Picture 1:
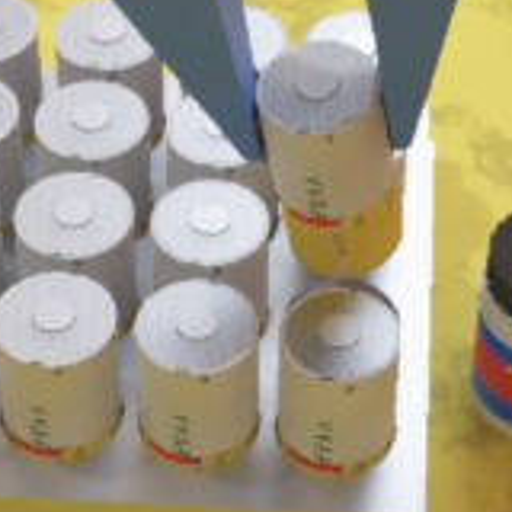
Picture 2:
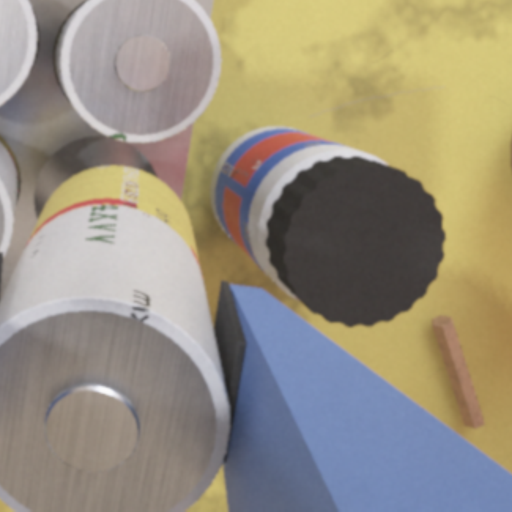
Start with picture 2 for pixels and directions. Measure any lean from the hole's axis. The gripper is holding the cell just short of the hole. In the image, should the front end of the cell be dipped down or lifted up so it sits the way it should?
down
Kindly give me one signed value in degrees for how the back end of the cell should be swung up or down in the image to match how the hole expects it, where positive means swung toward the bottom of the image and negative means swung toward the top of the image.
-4°
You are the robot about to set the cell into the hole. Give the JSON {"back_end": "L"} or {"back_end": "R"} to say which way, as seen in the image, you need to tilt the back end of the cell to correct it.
{"back_end": "R"}
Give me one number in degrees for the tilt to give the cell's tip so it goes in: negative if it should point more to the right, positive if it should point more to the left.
+9°
